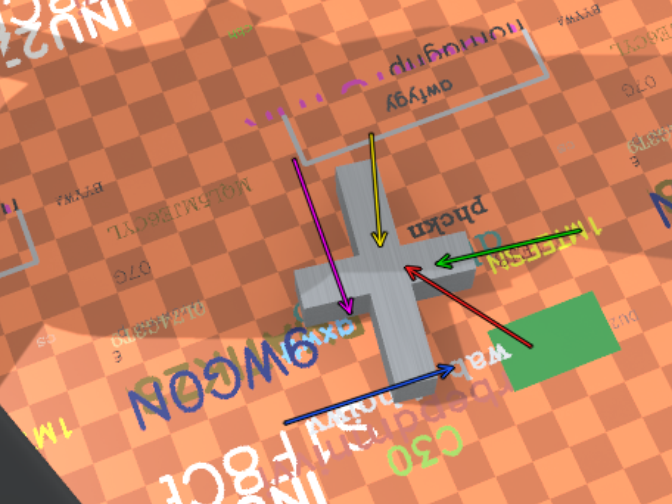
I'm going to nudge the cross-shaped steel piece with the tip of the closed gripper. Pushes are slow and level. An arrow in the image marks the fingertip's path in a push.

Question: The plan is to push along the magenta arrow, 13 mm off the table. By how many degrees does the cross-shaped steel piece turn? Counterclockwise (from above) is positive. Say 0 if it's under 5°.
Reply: 30
